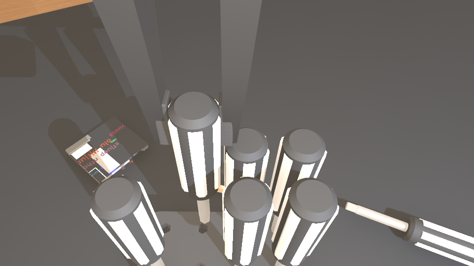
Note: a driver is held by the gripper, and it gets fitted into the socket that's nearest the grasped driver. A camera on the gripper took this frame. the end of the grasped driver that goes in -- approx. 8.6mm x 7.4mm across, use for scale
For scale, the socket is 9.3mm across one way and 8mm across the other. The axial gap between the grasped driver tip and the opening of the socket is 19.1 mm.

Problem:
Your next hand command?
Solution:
Move the driver 3.1 mm left. Then push it straight in.
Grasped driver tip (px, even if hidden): (205, 218)
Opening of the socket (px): (202, 228)
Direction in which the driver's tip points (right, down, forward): [-0.04, 0.60, 0.80]
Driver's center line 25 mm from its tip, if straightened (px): (203, 205)
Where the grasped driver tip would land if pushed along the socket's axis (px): (206, 228)
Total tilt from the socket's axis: 2°
